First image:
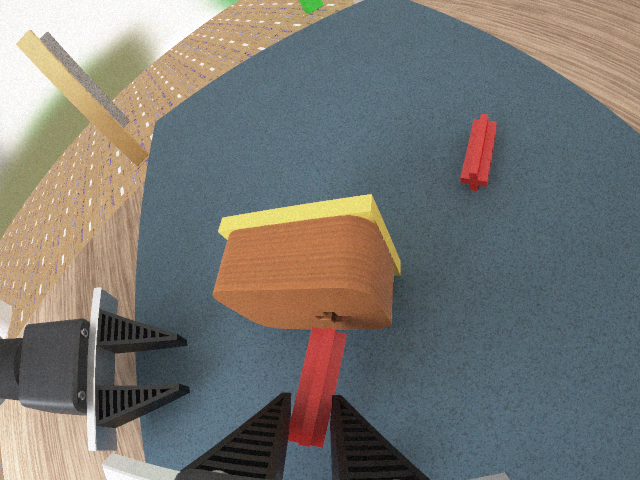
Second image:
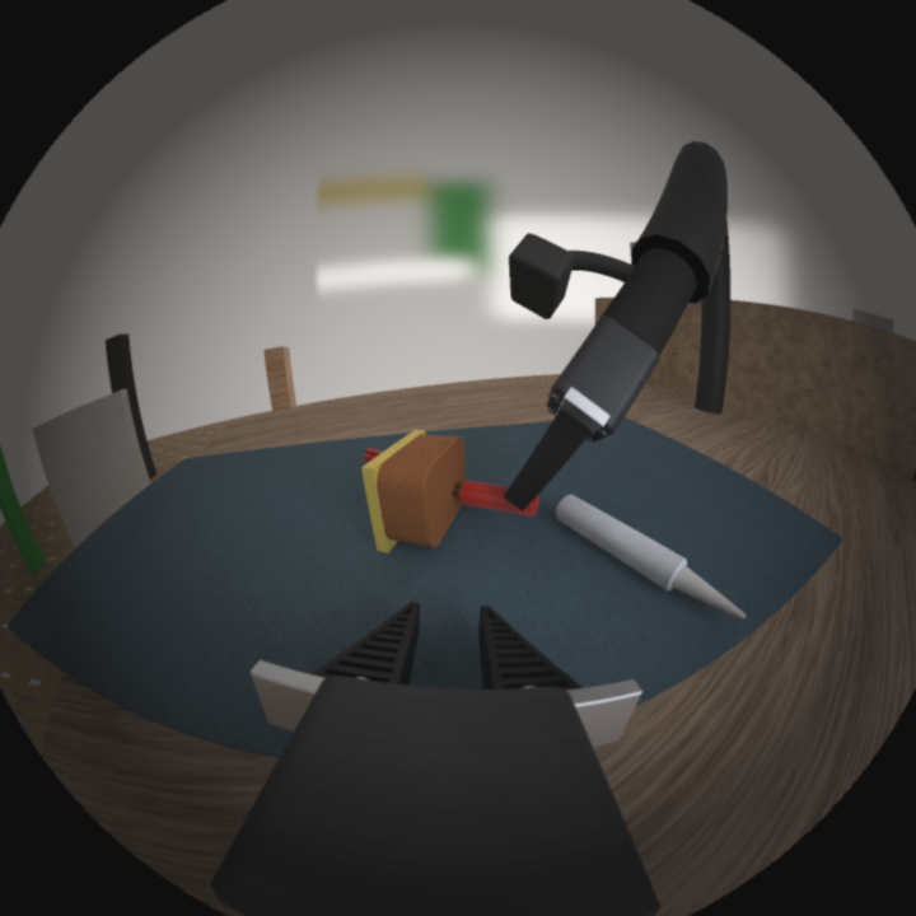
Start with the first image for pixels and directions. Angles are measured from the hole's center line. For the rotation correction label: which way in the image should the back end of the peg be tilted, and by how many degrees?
Right, 5°
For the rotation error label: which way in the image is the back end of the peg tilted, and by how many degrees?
Left, 5°
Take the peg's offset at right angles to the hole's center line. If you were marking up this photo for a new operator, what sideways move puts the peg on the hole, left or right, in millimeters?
Right, 1 mm
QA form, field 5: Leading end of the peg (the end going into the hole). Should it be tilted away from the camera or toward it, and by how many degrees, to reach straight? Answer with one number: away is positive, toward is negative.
2°
